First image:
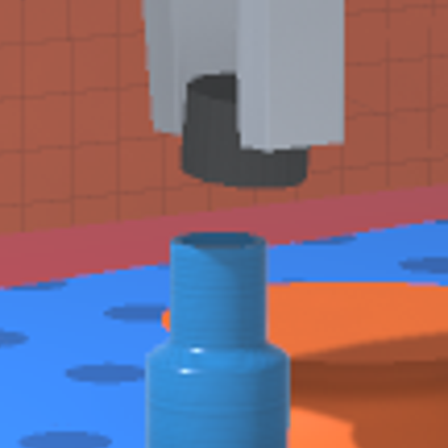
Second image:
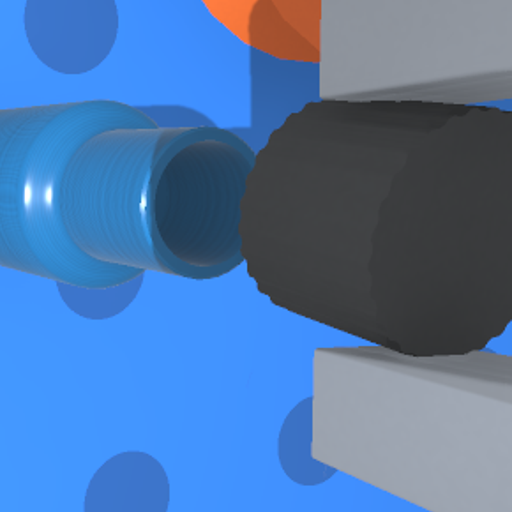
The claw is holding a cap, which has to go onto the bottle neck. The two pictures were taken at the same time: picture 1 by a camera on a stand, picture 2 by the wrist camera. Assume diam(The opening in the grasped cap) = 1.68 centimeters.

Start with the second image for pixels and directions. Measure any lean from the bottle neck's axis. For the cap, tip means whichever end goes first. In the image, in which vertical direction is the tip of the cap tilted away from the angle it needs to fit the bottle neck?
Up
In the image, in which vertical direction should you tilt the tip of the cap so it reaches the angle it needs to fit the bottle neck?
Down
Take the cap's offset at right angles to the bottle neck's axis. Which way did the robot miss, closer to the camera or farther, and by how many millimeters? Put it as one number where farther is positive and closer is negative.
+4.7 mm
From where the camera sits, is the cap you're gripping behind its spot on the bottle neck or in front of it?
Behind
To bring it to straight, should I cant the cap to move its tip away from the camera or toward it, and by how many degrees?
Tip away from the camera, 3°
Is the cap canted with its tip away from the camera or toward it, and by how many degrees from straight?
Tip toward the camera, 3°
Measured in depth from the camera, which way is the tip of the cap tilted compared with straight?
Toward the camera
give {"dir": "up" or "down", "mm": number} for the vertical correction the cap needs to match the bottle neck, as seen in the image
{"dir": "down", "mm": 0.6}
